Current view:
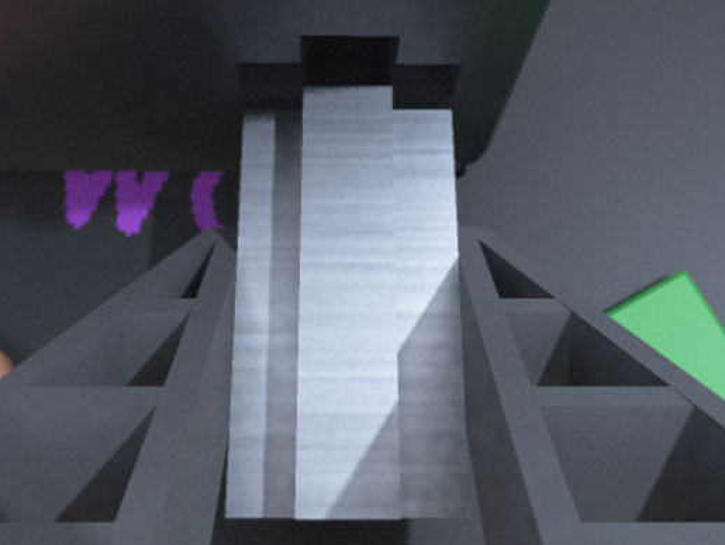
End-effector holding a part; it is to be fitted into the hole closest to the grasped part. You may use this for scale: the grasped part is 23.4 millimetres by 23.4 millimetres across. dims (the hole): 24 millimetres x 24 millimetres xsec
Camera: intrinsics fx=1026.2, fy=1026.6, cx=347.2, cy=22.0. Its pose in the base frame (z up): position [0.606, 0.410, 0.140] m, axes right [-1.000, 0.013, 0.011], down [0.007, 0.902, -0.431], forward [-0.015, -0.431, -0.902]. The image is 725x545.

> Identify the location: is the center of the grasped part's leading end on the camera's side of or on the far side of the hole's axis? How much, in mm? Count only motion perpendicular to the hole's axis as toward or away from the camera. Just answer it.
9 mm to the far side

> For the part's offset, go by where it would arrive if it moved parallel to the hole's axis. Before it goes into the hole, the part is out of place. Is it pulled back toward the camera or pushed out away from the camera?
Pushed out

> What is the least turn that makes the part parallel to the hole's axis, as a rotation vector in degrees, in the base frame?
[0, 0, 0]
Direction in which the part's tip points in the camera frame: [0.00, -0.91, 0.42]

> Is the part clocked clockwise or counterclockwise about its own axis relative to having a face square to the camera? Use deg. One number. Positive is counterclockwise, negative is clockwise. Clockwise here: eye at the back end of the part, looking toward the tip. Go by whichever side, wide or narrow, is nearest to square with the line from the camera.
0.0
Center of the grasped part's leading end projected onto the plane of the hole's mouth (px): x=347, y=110
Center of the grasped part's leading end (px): x=347, y=123

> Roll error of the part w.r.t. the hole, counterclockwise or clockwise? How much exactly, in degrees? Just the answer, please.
0.6° counterclockwise

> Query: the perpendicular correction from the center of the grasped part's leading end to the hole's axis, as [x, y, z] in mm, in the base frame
[0.0, 0.0, 9.0]
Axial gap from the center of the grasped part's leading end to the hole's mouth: 2 mm
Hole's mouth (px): x=348, y=81

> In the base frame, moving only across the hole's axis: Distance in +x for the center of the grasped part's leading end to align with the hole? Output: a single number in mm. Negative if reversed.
0
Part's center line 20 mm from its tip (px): x=347, y=297
